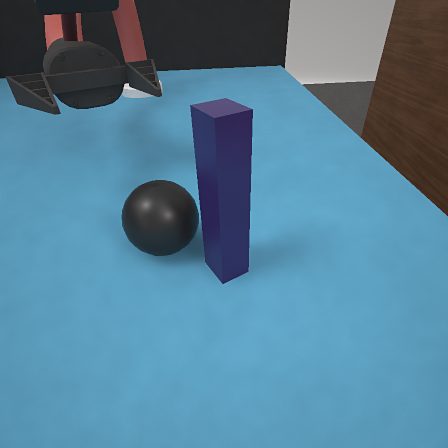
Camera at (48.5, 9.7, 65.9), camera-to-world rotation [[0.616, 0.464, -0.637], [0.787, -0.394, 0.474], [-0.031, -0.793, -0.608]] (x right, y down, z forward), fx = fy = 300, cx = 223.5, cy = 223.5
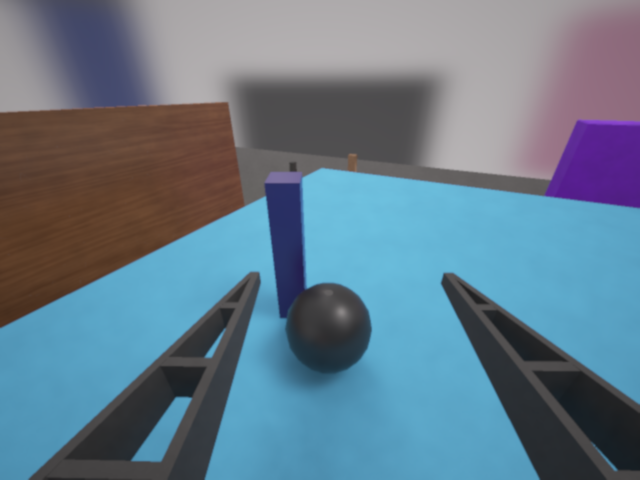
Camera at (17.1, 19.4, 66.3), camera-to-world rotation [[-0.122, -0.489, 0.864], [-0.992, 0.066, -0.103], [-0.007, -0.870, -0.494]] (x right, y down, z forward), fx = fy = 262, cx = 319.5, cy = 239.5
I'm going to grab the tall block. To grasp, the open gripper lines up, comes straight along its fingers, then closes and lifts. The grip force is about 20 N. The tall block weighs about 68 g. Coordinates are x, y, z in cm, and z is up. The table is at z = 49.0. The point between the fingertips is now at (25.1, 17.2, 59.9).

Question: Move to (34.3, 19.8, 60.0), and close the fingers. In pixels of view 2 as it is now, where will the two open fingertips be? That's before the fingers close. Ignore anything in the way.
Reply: (231, 197) and (335, 197)

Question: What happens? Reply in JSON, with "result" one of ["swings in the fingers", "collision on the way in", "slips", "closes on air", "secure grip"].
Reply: {"result": "secure grip"}

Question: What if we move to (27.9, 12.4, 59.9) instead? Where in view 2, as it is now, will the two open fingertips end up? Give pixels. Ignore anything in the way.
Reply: (361, 235) and (503, 235)

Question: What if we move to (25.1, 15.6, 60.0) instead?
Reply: (301, 272) and (481, 273)

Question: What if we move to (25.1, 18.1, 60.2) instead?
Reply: (236, 273) and (421, 274)

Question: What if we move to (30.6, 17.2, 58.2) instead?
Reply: (270, 244) and (388, 245)

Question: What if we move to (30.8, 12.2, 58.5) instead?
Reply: (351, 234) and (465, 234)

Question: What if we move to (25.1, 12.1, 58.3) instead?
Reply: (382, 296) and (544, 297)

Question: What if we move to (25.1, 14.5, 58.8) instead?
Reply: (329, 292) and (497, 293)

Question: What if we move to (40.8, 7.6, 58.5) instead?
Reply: (373, 182) and (447, 182)
